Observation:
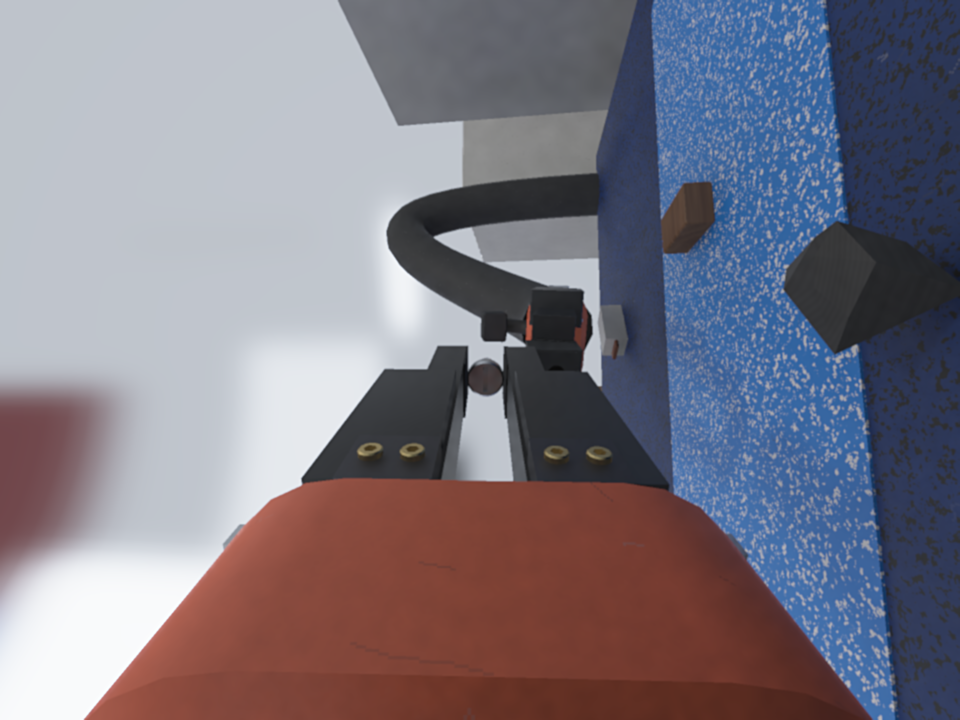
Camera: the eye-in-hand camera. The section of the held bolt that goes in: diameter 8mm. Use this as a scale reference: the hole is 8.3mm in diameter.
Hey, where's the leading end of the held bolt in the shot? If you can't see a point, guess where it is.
(486, 365)

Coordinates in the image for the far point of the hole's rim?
(557, 381)

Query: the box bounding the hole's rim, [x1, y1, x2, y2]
[547, 365, 564, 381]

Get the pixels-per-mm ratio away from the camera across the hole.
1.9

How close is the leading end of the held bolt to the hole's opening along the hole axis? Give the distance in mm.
3.2 mm

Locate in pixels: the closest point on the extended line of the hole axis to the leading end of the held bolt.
(557, 375)

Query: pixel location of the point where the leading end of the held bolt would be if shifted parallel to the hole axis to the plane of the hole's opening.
(486, 363)

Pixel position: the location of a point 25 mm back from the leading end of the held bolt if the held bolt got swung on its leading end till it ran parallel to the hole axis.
(486, 384)

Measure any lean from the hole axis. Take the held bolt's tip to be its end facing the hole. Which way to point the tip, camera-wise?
Toward the camera.

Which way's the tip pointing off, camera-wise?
Away from the camera.

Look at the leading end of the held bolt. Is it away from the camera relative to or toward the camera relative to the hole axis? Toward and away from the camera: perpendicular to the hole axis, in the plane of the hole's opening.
Toward

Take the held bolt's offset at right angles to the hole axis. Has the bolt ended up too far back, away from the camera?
No

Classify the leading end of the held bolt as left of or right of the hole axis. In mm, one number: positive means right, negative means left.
-31.7

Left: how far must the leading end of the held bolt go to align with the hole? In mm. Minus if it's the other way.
-31.7
